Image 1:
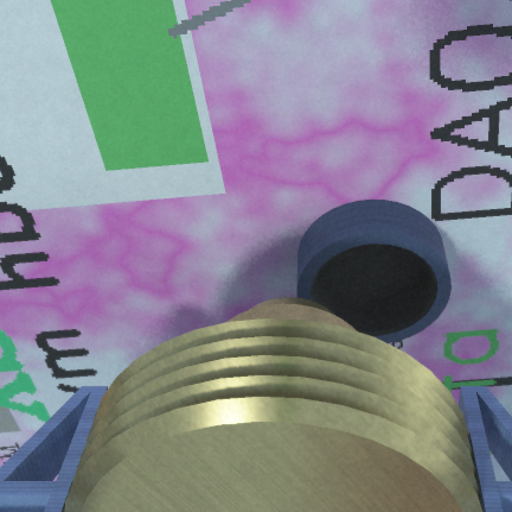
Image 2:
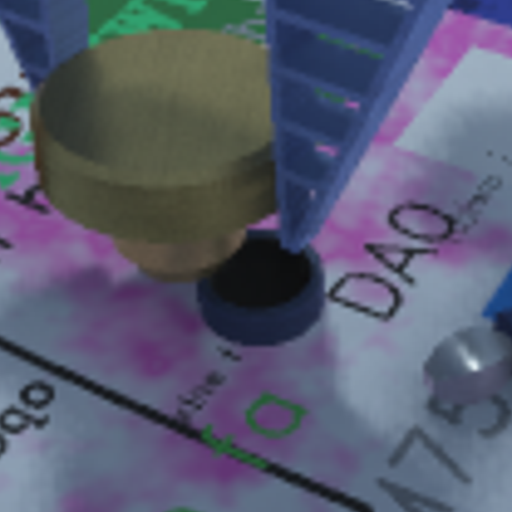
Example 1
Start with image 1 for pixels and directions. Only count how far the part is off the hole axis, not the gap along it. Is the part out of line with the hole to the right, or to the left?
left

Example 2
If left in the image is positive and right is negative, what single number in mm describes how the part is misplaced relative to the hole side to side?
+13.9 mm

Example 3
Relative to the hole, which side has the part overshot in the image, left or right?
Left

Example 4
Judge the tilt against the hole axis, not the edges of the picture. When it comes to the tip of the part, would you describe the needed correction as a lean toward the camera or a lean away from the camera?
Toward

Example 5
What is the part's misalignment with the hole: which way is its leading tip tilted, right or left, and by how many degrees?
Right, 2 degrees

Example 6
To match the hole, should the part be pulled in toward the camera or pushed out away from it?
Pulled in

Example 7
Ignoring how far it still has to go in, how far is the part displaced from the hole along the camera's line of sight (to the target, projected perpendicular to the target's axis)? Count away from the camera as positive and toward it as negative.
+6.9 mm
